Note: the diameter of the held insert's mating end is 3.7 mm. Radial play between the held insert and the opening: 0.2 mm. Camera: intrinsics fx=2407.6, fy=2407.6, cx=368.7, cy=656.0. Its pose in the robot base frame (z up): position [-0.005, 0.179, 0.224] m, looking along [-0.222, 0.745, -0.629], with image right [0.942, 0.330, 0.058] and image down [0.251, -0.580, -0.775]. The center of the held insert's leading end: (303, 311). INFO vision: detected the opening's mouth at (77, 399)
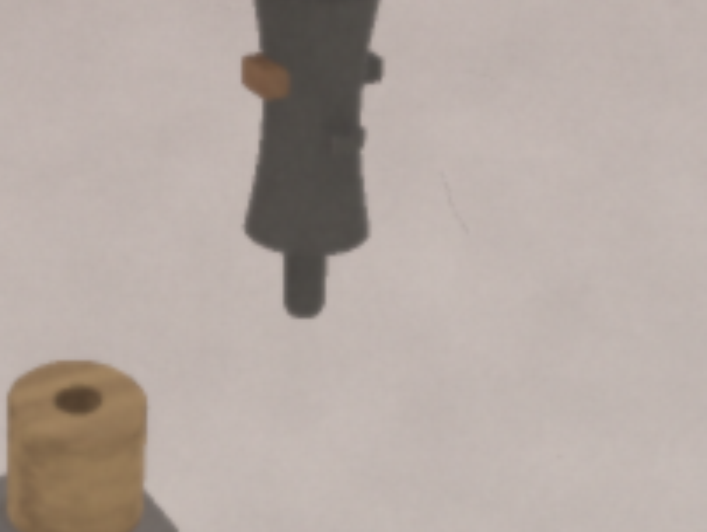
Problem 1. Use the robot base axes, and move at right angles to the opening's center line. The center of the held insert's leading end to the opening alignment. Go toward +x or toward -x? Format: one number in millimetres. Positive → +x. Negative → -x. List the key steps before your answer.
Move to the right ≈ -19.3 mm, along [0.93, 0.35, -0.04]
Move away from the viewer ≈ -3.8 mm, along [-0.35, 0.93, 0.07]
x: -19.3 × 0.93 + -3.8 × -0.35 = -16.6 mm
So: -16.6
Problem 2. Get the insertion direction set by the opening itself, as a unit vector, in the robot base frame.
[-0.06, 0.05, -1.00]
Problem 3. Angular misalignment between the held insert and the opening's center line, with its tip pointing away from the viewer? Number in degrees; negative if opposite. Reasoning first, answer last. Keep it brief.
If it were straight, the held insert would be seen about 55° from end-on
It's seen about 63° from end-on
Its tail end leans 63 - 55 = 8° away from the viewer, so its tip points toward the viewer
So: -8
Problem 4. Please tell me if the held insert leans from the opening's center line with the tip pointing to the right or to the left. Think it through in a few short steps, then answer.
Tip at (303, 311)
20 mm back along its center line: (312, 95)
If it were straight, that would be at (323, 110)
The difference has a component of 10.9 px to the left
At about 12.09 px/mm, that's 10.9 / 12.09 = 0.9 mm
Its tail end leans asin(0.9 / 20) = 3° that way, so its tip points to the right
So: Right
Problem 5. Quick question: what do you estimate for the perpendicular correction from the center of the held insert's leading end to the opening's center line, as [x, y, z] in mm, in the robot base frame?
[-16.8, -10.3, 0.5]
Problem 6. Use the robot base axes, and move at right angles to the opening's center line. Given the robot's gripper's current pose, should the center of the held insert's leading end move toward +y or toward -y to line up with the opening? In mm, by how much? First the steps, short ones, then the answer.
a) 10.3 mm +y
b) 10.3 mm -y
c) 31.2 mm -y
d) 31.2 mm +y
Move to the right ≈ -19.3 mm, along [0.93, 0.35, -0.04]
Move away from the viewer ≈ -3.8 mm, along [-0.35, 0.93, 0.07]
y: -19.3 × 0.35 + -3.8 × 0.93 = -10.3 mm
So: b
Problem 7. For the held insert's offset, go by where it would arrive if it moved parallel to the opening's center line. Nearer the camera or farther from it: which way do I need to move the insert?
Nearer the camera.
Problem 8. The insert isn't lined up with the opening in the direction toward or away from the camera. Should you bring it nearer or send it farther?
Nearer
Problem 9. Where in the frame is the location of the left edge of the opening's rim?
(54, 397)
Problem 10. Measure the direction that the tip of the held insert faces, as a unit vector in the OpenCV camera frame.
[-0.05, 0.82, 0.58]
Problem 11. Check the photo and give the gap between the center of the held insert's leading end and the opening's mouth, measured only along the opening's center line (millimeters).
8.4 mm
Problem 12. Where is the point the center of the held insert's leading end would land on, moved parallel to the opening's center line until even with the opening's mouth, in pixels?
(295, 388)
